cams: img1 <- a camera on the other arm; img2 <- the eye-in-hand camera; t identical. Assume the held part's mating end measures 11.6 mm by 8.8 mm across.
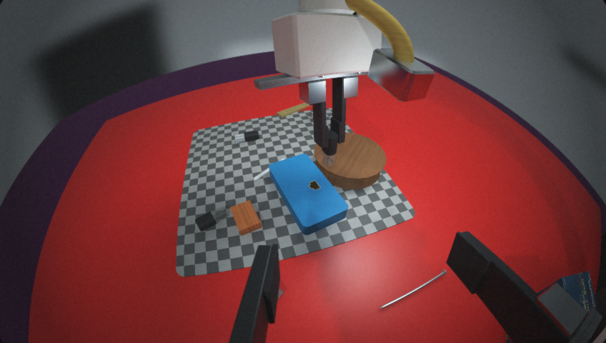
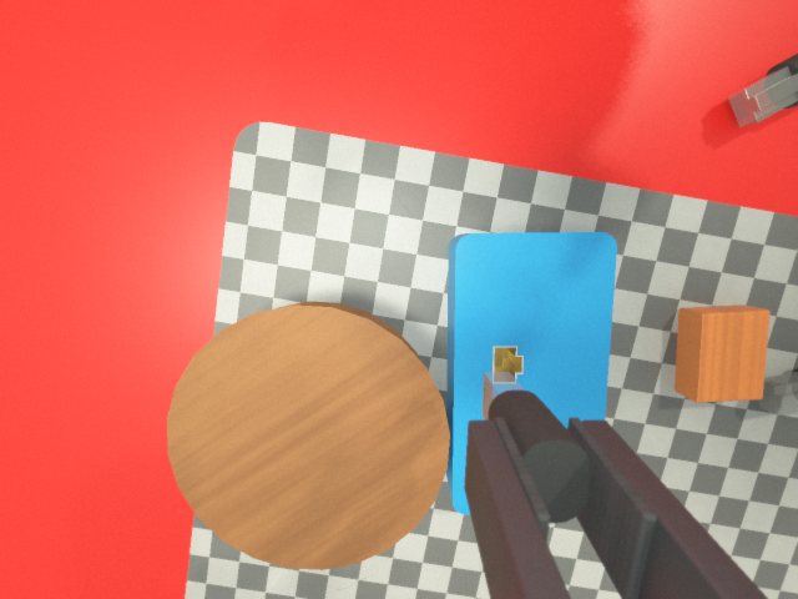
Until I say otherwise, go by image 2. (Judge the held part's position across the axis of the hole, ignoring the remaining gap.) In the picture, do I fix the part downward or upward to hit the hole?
Fix it downward in the picture.

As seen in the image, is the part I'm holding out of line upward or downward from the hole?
upward

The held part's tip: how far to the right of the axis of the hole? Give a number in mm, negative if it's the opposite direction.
-11.9

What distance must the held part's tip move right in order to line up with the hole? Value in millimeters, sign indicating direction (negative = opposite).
11.9
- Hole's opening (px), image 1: x=314, y=185
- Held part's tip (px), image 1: x=327, y=162
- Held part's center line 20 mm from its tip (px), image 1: x=329, y=146
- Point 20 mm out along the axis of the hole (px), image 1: x=315, y=172
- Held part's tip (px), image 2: x=495, y=393
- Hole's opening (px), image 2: x=504, y=364
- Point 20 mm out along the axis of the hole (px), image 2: x=525, y=388
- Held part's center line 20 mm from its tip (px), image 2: x=522, y=434
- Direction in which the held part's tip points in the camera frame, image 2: [0.00, -0.13, 0.99]
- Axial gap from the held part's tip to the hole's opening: 31.4 mm
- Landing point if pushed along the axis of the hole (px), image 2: x=470, y=354
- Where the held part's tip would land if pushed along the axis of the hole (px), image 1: x=325, y=184
